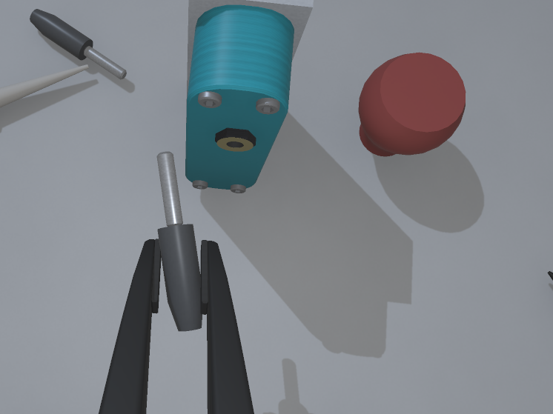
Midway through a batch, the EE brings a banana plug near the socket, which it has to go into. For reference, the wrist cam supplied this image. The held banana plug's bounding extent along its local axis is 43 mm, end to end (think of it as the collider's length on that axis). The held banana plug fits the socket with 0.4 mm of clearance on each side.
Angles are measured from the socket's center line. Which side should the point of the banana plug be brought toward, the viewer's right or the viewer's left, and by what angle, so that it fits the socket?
The viewer's right, 15°

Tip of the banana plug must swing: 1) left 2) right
2

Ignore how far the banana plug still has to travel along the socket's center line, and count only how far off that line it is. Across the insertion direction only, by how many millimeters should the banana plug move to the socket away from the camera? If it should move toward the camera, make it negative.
+14.6 mm

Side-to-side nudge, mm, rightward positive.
17.5 mm

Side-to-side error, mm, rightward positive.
-17.5 mm

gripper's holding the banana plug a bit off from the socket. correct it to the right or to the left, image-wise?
to the right

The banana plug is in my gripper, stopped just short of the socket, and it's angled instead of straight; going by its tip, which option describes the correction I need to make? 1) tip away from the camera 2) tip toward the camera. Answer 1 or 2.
1
